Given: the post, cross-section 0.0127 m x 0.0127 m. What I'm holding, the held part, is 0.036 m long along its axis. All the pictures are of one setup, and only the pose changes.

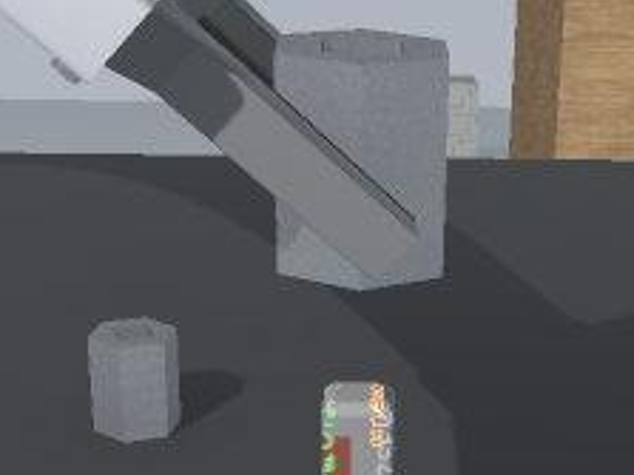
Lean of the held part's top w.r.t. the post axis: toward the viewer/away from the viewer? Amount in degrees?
0.0 degrees
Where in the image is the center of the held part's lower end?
(360, 261)
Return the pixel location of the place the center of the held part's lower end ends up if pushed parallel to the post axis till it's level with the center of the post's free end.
(359, 392)
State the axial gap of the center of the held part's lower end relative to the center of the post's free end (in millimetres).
24.4

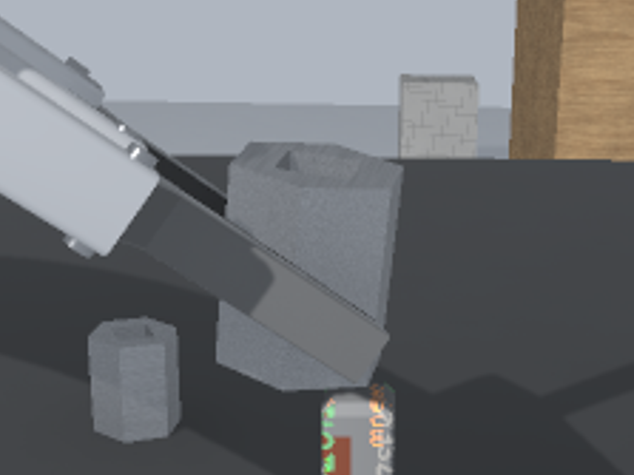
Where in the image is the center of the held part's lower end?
(300, 359)
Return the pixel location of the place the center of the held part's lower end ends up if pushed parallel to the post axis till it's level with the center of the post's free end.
(300, 372)
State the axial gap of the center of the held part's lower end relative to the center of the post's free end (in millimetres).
2.6

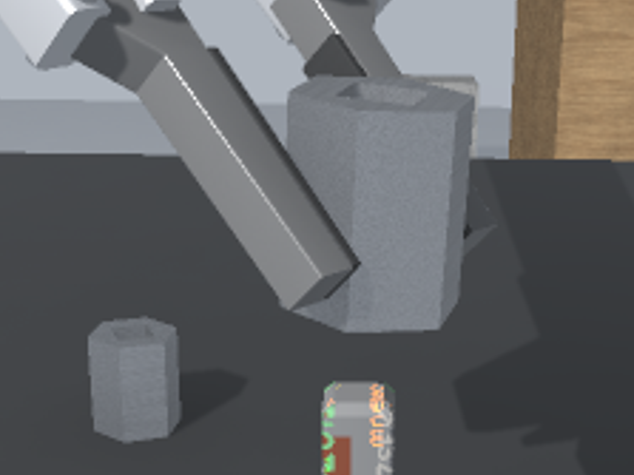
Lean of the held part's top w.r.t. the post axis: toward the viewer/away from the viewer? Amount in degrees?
1.1 degrees away
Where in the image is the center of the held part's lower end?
(371, 305)
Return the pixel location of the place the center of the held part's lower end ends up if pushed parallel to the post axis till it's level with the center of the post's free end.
(369, 396)
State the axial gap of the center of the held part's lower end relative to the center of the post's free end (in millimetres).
17.1

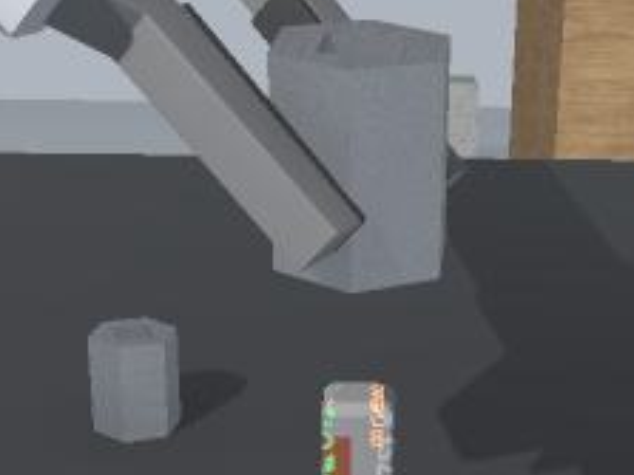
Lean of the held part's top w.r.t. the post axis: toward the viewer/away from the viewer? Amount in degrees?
4.3 degrees toward
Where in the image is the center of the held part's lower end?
(361, 257)
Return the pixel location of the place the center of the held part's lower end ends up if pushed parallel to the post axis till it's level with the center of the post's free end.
(359, 396)
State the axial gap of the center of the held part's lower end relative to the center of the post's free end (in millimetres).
25.7
